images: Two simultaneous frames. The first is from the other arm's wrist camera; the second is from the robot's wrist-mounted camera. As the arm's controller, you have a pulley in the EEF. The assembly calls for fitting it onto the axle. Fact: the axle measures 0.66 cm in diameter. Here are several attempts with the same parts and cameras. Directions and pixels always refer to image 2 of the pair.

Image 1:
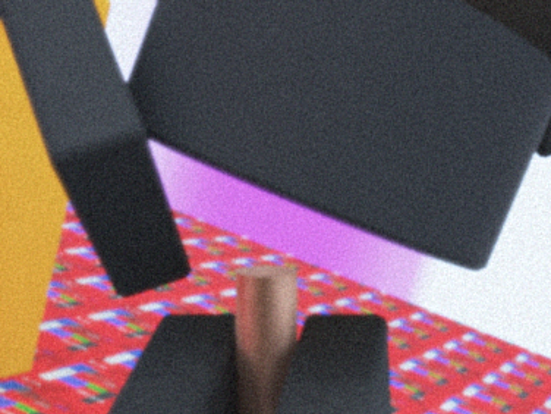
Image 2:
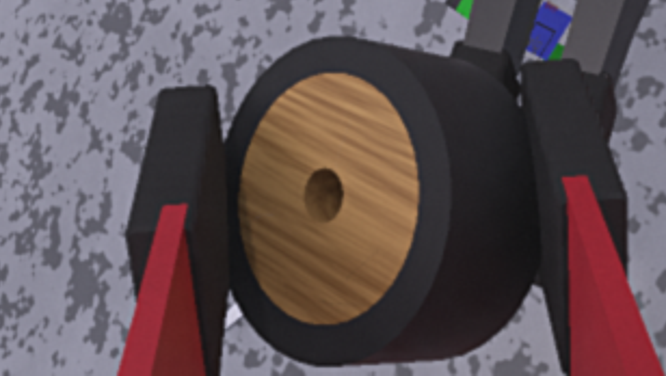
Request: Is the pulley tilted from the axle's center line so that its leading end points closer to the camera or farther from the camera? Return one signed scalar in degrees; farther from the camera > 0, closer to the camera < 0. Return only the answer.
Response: -20

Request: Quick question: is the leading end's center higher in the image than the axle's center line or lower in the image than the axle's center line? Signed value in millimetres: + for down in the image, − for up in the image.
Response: 2.1

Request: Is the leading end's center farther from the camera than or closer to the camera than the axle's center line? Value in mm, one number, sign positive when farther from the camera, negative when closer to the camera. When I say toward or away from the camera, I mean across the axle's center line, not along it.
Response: 4.0

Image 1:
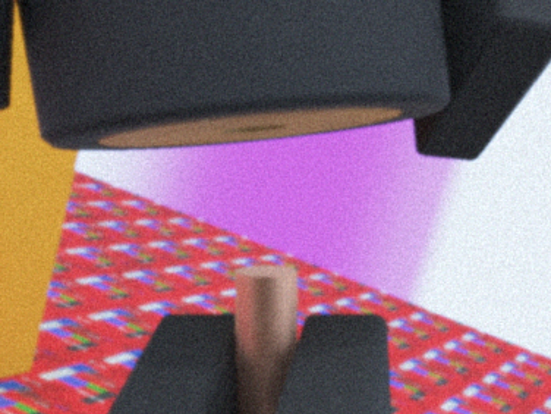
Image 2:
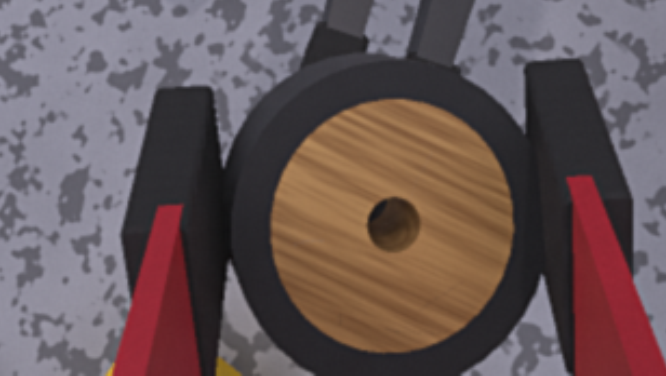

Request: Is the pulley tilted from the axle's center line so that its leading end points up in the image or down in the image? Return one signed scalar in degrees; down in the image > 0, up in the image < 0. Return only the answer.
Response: -8

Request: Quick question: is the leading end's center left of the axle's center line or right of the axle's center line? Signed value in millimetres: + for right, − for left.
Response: 0.8

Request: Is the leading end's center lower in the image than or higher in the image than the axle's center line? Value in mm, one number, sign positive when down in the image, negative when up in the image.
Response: 1.6

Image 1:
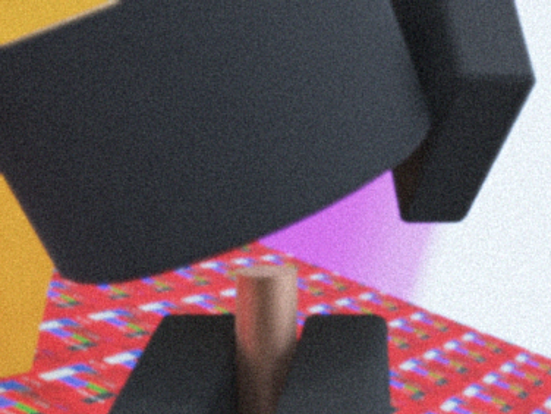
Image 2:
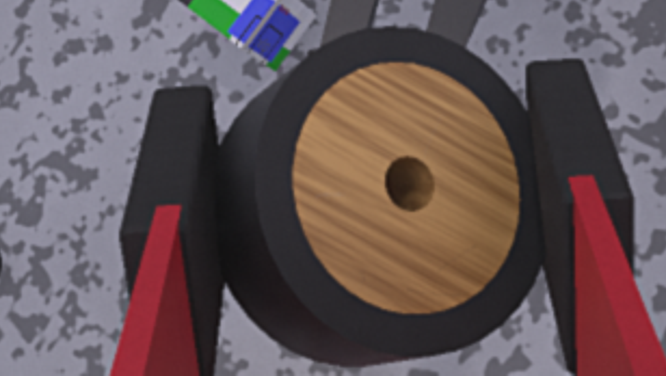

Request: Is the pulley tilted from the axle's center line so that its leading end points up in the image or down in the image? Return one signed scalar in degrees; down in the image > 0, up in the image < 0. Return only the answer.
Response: 5

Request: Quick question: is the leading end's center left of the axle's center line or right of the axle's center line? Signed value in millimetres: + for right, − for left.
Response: 1.6

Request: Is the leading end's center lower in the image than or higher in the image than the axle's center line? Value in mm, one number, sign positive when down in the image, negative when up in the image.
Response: 0.5
